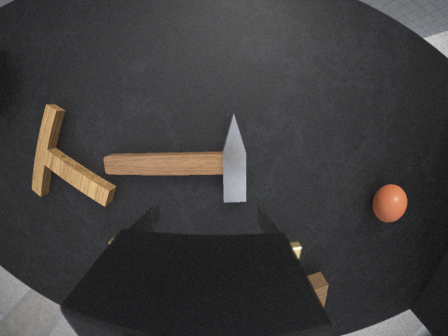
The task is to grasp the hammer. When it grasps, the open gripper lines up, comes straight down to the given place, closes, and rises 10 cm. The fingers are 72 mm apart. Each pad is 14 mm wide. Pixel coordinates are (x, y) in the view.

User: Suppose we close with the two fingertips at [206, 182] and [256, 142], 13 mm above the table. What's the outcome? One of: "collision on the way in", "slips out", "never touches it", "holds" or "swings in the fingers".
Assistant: holds
